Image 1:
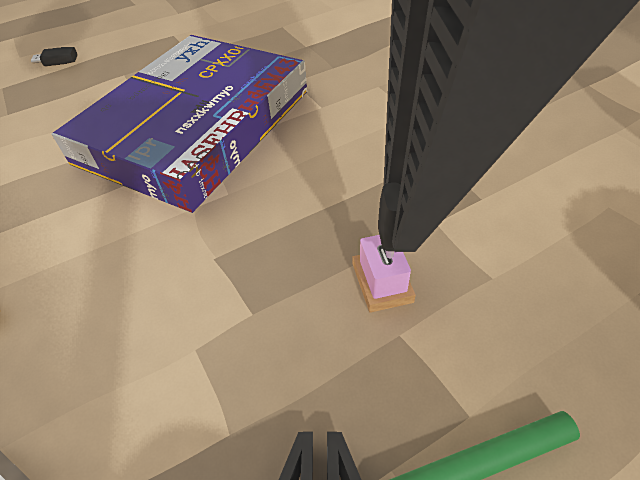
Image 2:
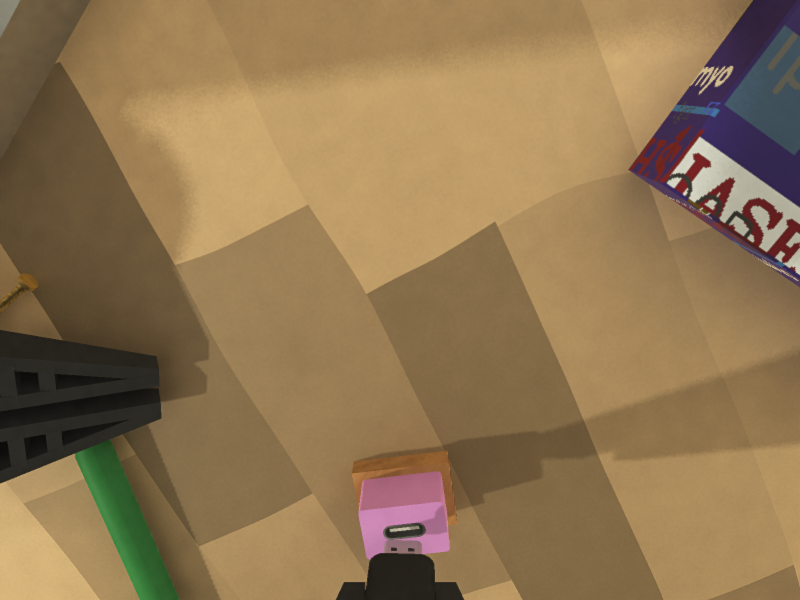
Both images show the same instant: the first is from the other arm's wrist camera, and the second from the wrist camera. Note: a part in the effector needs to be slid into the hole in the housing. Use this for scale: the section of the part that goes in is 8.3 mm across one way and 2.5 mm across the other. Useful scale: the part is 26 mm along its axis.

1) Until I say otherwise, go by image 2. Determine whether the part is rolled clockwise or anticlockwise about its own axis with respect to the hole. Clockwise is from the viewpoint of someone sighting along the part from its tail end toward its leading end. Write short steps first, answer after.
Across its leading end, its midline runs from (384,543) to (422,544)
Matched to the hole, that would run from (384,546) to (421,542)
So it's rolled about 8° clockwise
So: Clockwise
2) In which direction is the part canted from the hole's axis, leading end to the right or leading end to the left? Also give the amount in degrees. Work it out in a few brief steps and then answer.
Leading end at (403,544)
10 mm back along its center line: (401,576)
If it were straight, that would be at (402,576)
The difference has a component of 1.1 px to the left
At about 4.91 px/mm, that's 1.1 / 4.91 = 0.2 mm
Its tail end leans asin(0.2 / 10) = 1° that way, so its leading end points to the right
So: Right, 1°
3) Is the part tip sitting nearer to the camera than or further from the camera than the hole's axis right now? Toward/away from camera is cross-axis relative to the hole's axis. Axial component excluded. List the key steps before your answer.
Image 2: leading end at (403,544), hole at (404,531)
Image 1: leading end at (388,249), hole at (384,254)
Let g be the gap along the axis, d the offset away from image 2's camera, and s the offset to the right in image 2
s ≈ -0.2 mm
In image 2 it looks 2.7 mm out along the axis: 0.6 g + 0.8 d = 2.7
In image 1 it looks 1.1 mm across the axis (right is positive): 0.98 d - 0.22 s = 1.1
Solving: g = 3.1 mm, d = 1.1 mm
So: Further
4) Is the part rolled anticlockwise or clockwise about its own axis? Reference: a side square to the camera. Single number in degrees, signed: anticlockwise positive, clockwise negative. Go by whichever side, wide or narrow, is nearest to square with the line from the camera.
3
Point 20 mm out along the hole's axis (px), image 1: (388,216)
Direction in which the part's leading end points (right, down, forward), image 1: [0.04, 0.63, 0.78]
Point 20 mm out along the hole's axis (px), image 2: (402,596)
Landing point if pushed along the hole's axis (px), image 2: (403,535)
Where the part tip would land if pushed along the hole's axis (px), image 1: (387,254)
